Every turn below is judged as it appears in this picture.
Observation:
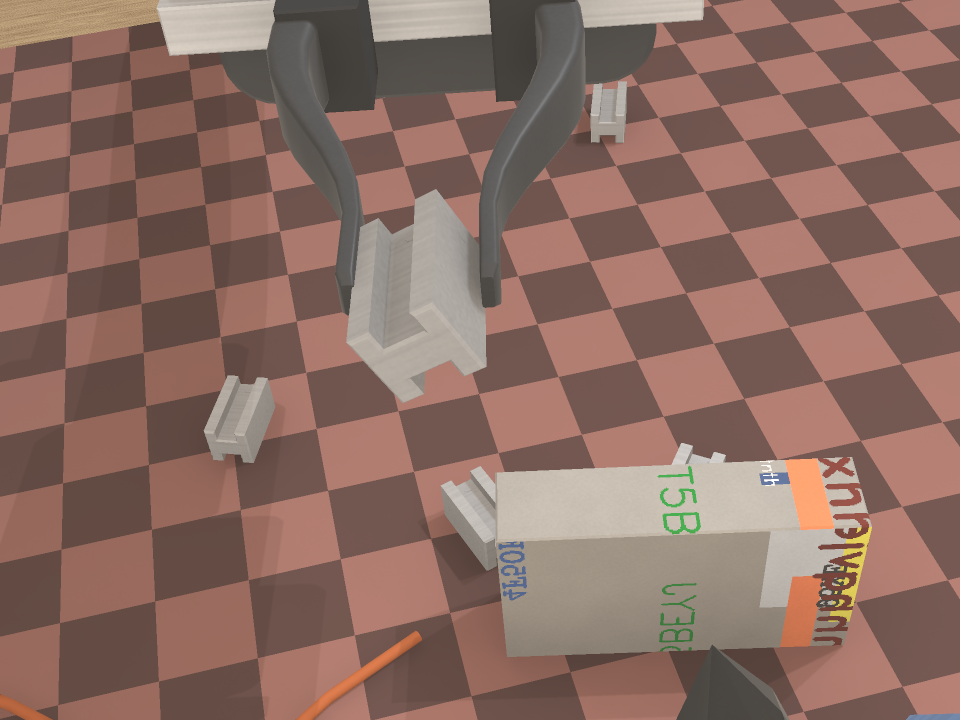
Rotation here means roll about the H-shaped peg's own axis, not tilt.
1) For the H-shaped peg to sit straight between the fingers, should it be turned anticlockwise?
No
